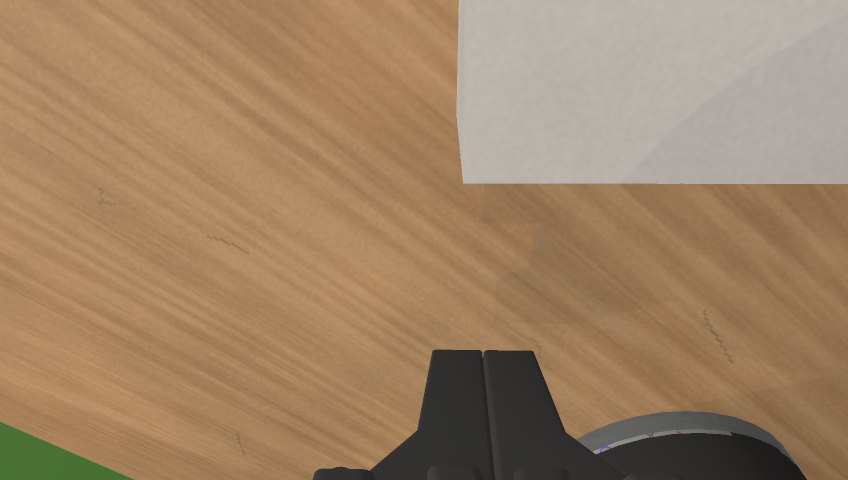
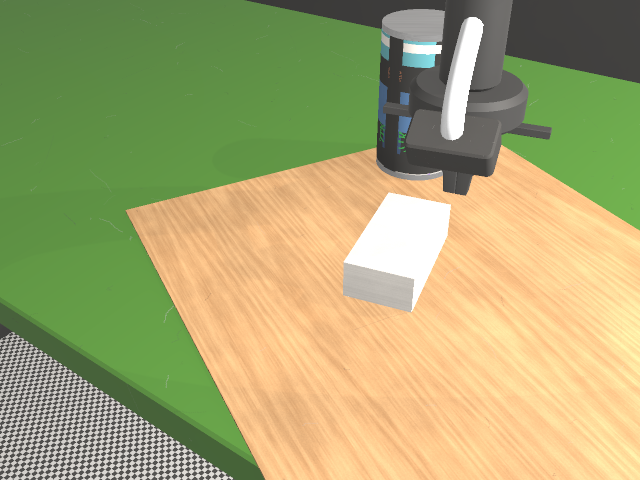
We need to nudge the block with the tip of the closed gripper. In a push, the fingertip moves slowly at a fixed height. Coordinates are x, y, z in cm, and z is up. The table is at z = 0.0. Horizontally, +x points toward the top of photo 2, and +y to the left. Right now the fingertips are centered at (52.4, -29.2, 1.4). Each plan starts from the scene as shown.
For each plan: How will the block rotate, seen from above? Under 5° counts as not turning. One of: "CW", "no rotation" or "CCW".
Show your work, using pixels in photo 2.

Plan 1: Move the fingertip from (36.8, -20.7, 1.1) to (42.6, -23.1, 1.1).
Center of mass: (399, 248)
Path: (355, 330) to (388, 270)
The line of the push goes through the center of mass.
That leaves almost no lever to turn it.
Answer: no rotation

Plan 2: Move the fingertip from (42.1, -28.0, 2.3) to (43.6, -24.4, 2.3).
Center of mass: (399, 248)
Path: (465, 260) to (406, 247)
Looking along the push, its line passes 1.0 cm left of the center of mass.
Pushing on the left turns it clockwise.
Answer: CW

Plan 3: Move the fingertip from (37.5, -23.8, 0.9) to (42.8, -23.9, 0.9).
Center of mass: (399, 248)
Path: (405, 325) to (399, 272)
Looking along the push, its line passes 0.1 cm left of the center of mass.
That leaves almost no lever to turn it.
Answer: no rotation
